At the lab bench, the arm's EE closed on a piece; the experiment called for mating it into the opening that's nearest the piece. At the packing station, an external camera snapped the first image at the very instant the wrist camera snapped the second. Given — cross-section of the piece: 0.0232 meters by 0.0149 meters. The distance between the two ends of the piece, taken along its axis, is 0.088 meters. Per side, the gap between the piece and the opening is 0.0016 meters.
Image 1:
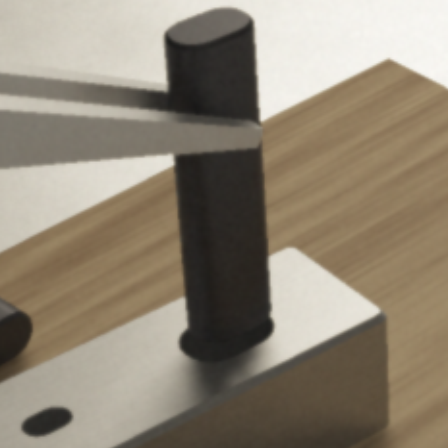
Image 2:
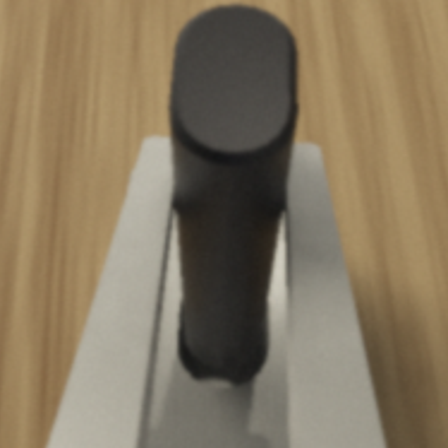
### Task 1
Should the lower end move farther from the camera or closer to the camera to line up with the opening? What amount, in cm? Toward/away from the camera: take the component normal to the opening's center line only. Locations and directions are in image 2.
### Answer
Closer, 0.1 cm
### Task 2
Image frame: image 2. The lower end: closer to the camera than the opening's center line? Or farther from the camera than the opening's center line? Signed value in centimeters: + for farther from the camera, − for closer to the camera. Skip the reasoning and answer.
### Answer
+0.1
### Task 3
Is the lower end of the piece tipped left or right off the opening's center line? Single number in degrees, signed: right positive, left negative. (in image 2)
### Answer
0.0
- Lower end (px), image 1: (230, 321)
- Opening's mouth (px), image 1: (226, 333)
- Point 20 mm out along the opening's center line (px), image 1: (222, 270)
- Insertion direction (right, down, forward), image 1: [0.01, 0.85, 0.53]
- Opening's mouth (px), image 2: (223, 326)
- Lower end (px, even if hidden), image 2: (224, 316)
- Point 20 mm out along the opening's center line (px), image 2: (225, 294)
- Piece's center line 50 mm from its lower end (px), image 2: (228, 212)
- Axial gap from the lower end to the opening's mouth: 0.3 cm
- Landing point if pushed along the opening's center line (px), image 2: (224, 321)
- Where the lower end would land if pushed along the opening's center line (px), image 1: (230, 331)
